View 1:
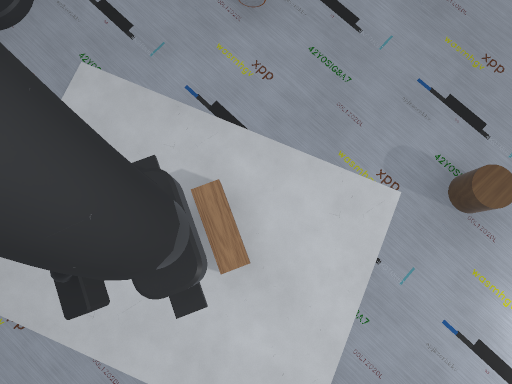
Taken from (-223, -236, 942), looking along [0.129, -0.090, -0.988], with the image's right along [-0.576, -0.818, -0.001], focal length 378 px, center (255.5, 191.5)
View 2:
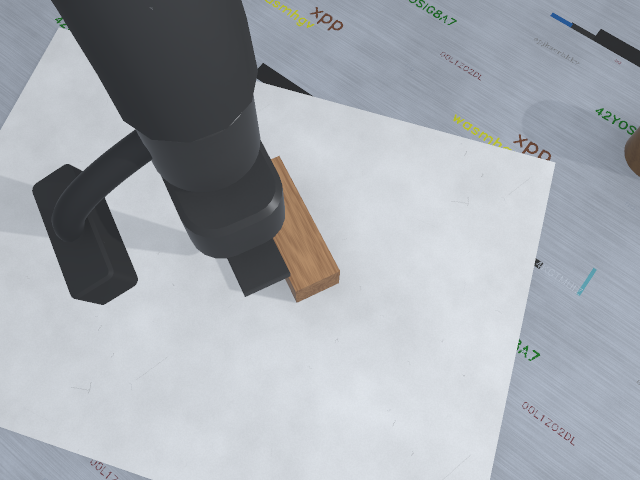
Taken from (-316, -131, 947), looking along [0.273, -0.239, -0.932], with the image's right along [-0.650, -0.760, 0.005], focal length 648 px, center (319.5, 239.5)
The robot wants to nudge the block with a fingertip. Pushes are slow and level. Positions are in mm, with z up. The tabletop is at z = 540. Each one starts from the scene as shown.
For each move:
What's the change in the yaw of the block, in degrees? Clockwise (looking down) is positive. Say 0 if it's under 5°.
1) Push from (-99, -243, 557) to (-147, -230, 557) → 0
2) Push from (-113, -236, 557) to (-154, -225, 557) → 0
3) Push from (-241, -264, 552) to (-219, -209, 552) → 25
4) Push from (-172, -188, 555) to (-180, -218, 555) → 0
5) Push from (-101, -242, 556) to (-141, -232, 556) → 0
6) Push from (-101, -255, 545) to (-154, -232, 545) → 0
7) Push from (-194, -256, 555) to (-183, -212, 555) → 24
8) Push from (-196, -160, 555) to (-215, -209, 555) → -22
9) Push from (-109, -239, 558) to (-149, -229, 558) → 0
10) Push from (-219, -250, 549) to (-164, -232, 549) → -13
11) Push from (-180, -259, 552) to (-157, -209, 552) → -47
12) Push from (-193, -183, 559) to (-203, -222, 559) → -34
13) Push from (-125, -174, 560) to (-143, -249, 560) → 36
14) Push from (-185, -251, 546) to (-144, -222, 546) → -33
